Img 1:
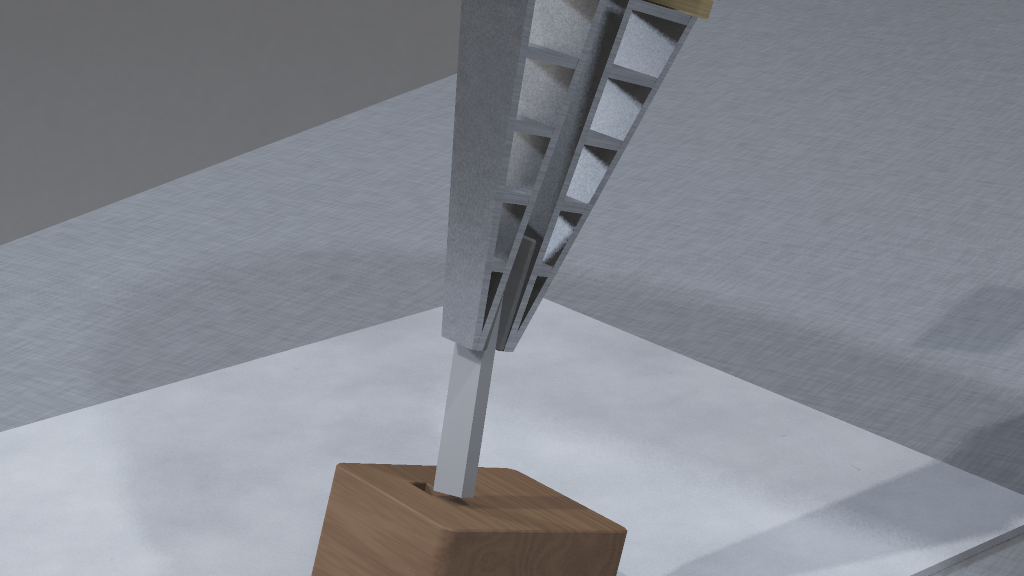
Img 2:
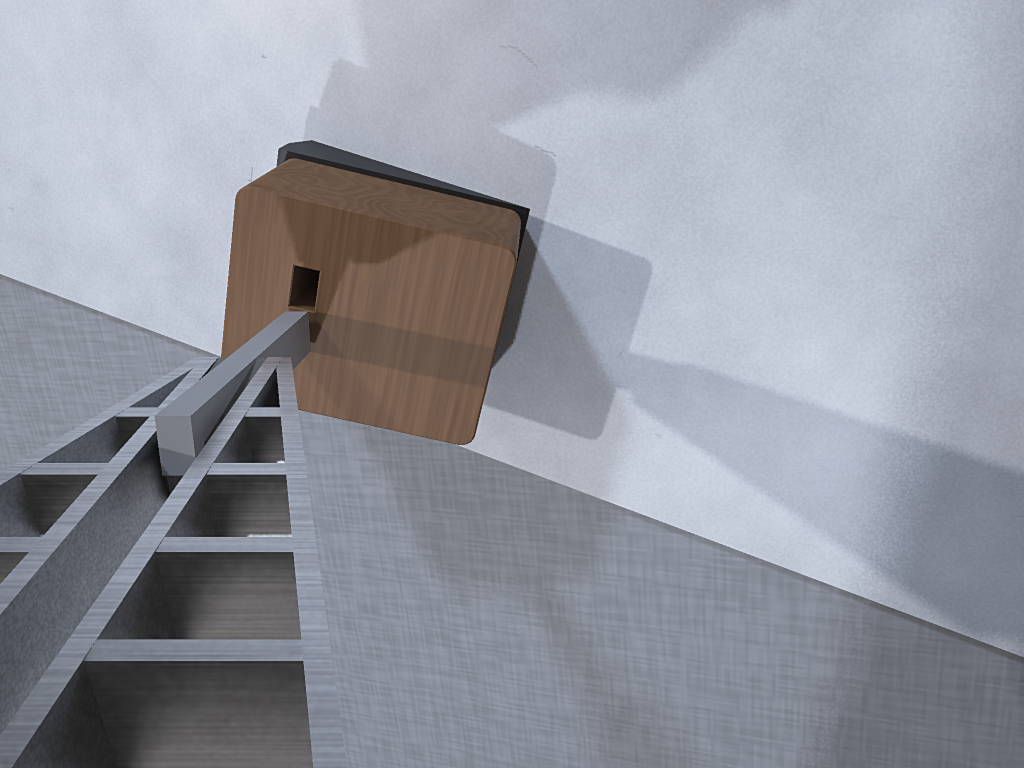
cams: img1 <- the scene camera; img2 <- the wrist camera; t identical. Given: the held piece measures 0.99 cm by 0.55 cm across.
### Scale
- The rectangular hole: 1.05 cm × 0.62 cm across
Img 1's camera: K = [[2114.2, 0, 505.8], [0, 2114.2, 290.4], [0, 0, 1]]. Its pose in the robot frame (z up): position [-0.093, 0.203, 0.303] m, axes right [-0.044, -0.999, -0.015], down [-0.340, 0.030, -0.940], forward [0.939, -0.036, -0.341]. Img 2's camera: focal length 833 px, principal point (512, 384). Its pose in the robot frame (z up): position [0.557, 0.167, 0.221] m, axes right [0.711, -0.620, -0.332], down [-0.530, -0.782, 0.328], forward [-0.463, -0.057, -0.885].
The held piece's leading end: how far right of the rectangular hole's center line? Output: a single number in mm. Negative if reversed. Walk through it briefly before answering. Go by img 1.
Tip at (453, 493), rectangular hole at (428, 488)
Gap along the axis ≈ 2.1 mm
Pushed straight in, it lands at (451, 501)
Its miss has a component of 25.1 px right
Scale that way ≈ 3.63 px/mm
Offset = 25.1 / 3.63 = 6.9 mm
=> 6.9
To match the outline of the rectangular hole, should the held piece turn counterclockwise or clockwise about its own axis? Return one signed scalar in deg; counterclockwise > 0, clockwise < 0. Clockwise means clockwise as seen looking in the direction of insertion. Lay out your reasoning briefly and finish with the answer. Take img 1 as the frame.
Across its tip, its midline runs from (439, 490) to (467, 497)
Matched to the rectangular hole, that would run from (442, 490) to (464, 497)
So it's rolled about 13° counterclockwise
=> -13
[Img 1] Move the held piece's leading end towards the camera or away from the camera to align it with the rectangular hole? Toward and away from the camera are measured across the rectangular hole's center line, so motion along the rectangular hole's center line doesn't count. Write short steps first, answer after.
Img 1: tip at (453, 493), rectangular hole at (428, 488)
Img 2: tip at (298, 331), rectangular hole at (304, 289)
Let g be the gap along the axis, d the offset away from img 1's camera, and s the offset to the right in img 1
s ≈ 6.9 mm
In img 1 it looks 0.2 mm out along the axis: 0.97 g + 0.25 d = 0.2
In img 2 it looks 8.9 mm out along the axis: 0.41 g - 0.9 d + 0.18 s = 8.9
Solving: g = 2.1 mm, d = -7.5 mm
=> away
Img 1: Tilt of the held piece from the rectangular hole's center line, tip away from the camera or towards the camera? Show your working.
Tip at (453, 493)
30 mm back along its center line: (469, 385)
If it were straight, that would be at (478, 389)
The difference has a component of 2.4 px away from the camera
At about 0.73 px/mm, that's 2.4 / 0.73 = 3.3 mm
Its back end leans asin(3.3 / 30) = 6° that way, so its tip points towards the camera
=> towards
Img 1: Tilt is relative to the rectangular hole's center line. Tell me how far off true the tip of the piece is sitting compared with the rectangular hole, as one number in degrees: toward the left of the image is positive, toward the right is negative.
-5°
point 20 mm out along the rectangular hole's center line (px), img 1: (444, 420)
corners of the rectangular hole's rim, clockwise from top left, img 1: (409, 482), (426, 482), (448, 495), (431, 494)
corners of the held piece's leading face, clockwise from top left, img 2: (285, 311), (308, 311), (310, 350), (288, 350)
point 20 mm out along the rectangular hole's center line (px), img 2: (280, 317)
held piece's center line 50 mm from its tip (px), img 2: (233, 392)
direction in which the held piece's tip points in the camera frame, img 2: [0.00, -0.29, 0.96]
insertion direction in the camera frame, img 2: [0.04, -0.41, 0.91]
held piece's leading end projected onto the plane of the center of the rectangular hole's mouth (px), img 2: (300, 328)
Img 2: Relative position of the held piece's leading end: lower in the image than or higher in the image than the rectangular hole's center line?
lower
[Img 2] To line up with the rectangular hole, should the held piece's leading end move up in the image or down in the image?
up
